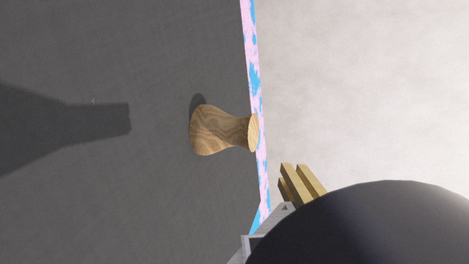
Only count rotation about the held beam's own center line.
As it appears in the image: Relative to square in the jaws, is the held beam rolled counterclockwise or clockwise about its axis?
clockwise

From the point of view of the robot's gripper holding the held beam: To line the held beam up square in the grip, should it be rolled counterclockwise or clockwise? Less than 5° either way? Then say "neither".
counterclockwise

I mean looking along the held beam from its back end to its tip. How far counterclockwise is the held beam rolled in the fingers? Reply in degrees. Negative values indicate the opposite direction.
-9
